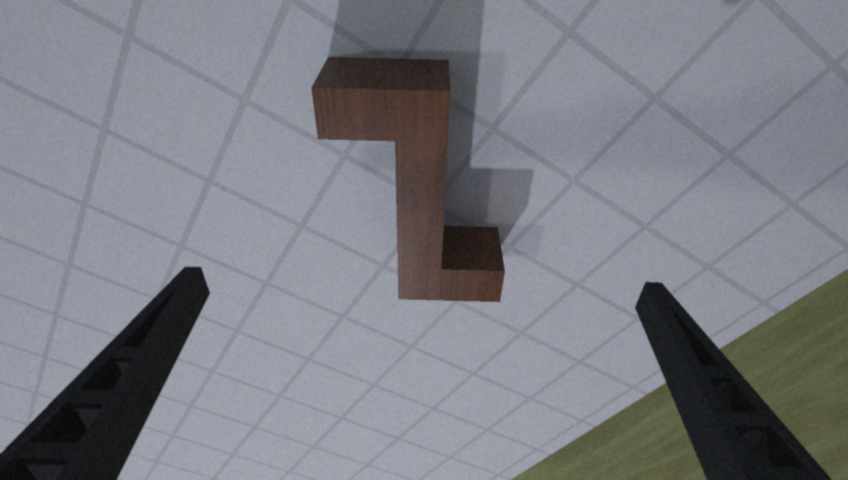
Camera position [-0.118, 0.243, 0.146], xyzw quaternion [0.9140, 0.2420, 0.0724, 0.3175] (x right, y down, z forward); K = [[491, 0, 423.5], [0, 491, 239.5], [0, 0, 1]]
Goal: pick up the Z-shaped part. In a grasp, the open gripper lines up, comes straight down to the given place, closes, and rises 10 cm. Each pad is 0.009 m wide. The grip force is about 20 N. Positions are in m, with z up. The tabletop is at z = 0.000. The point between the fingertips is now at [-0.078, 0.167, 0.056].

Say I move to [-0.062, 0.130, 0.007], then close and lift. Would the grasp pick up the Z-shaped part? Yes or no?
No

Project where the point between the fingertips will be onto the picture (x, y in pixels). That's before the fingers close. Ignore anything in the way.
[416, 274]

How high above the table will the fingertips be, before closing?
0.007 m

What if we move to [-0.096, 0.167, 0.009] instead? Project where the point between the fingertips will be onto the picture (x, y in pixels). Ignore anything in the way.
[377, 163]

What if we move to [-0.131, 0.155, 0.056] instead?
[198, 235]

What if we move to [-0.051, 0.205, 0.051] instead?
[603, 213]

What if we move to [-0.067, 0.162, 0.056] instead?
[450, 315]
